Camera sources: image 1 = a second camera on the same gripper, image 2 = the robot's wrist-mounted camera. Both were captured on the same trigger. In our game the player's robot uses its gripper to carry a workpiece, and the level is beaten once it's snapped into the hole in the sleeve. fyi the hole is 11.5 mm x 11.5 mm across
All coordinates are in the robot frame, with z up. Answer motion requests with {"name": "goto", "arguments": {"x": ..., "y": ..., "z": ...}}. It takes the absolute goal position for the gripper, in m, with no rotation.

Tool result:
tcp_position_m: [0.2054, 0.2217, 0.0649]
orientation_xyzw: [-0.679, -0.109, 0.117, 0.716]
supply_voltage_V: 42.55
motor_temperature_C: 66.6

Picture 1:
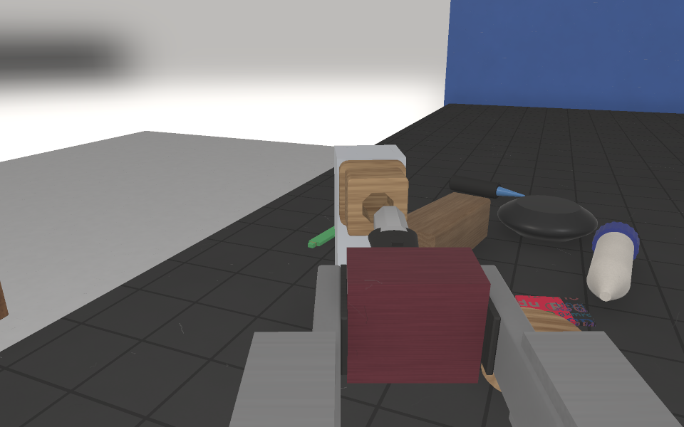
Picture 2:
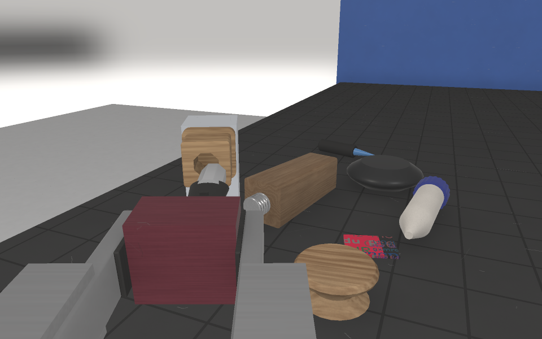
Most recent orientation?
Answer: [-0.679, -0.109, 0.117, 0.716]
